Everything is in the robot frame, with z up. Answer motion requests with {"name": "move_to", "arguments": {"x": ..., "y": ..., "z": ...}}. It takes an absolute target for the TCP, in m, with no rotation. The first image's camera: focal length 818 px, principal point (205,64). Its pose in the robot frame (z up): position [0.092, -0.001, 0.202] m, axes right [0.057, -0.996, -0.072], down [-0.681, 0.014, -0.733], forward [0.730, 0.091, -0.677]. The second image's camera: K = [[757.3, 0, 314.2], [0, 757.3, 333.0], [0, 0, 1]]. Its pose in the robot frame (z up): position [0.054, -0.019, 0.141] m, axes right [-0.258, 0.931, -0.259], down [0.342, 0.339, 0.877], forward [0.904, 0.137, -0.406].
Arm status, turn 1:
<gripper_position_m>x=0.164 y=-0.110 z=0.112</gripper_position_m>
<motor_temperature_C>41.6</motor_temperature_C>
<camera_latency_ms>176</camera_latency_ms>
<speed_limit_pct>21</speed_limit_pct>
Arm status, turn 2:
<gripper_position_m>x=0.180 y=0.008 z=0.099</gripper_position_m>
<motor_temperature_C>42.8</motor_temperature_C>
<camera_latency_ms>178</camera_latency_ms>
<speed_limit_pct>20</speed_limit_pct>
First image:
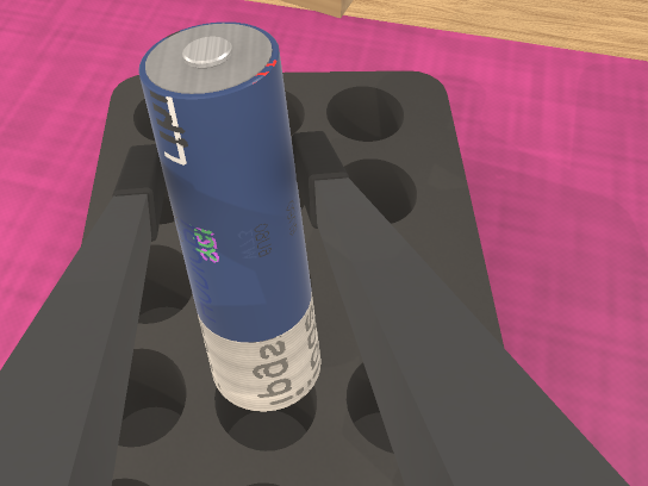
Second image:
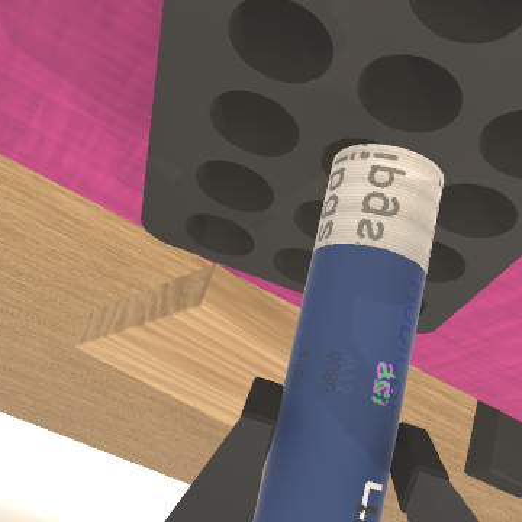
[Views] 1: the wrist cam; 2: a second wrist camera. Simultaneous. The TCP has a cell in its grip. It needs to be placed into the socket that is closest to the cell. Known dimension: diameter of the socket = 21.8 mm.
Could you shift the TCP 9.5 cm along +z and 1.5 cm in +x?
{"name": "move_to", "arguments": {"x": 0.195, "y": 0.008, "z": 0.194}}

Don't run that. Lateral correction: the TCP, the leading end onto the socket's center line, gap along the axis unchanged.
{"name": "move_to", "arguments": {"x": 0.183, "y": 0.009, "z": 0.099}}

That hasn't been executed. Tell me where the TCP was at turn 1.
x=0.164 y=-0.110 z=0.112
